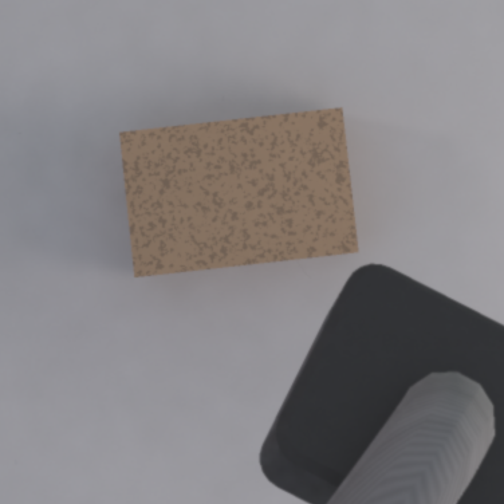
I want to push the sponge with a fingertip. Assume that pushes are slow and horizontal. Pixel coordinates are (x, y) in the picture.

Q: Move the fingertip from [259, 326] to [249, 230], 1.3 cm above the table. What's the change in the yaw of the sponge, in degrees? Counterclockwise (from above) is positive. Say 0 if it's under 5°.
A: 0
